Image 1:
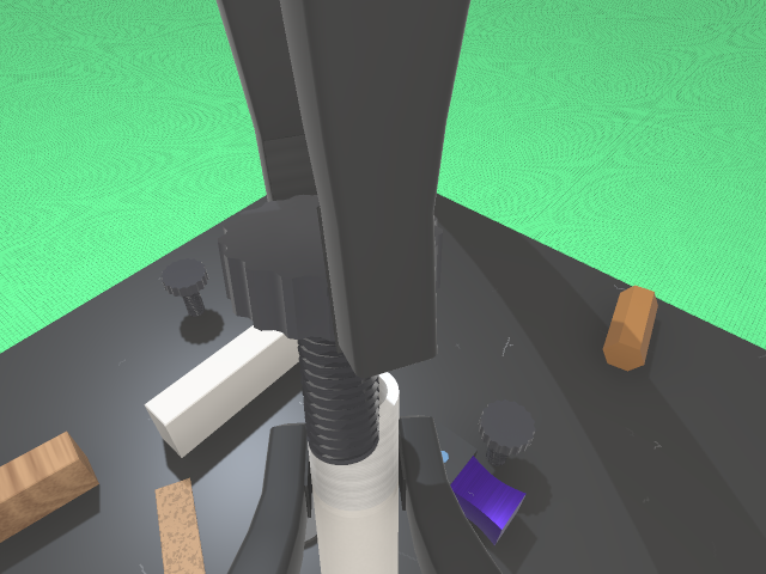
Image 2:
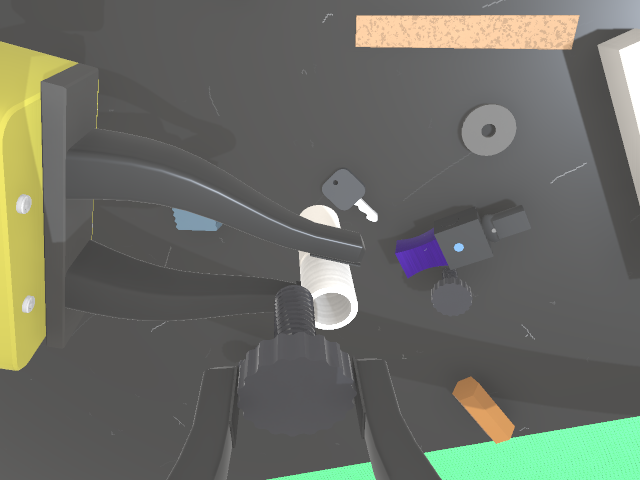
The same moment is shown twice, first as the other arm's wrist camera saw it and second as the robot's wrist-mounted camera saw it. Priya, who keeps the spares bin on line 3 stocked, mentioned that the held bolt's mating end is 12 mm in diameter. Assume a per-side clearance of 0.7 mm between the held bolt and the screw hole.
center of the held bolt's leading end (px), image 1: (343, 439)
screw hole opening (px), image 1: (351, 391)
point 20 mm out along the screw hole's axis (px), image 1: (346, 296)
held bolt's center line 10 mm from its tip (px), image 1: (341, 392)
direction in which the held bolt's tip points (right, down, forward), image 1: [0.01, 0.88, 0.48]
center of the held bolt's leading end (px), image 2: (293, 299)
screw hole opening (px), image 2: (330, 309)
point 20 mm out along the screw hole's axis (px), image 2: (337, 356)
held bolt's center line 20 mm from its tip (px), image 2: (295, 346)
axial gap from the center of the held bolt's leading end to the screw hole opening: 0.2 mm
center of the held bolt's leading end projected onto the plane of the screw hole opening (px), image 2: (293, 298)
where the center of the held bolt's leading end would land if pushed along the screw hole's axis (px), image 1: (343, 440)

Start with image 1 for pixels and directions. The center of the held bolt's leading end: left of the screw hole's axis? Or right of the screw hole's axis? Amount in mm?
1.7 mm left

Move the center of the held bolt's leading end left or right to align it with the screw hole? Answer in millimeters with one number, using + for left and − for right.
-1.7

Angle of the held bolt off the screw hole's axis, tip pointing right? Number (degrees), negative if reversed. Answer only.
0

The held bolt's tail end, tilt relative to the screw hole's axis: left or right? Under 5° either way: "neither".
neither

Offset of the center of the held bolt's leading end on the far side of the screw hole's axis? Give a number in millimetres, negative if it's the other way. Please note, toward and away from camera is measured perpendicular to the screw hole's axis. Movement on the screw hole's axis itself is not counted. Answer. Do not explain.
-12.5

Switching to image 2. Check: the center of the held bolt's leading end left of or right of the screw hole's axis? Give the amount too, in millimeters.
11.1 mm left

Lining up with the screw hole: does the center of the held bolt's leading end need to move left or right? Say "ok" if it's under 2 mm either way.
right
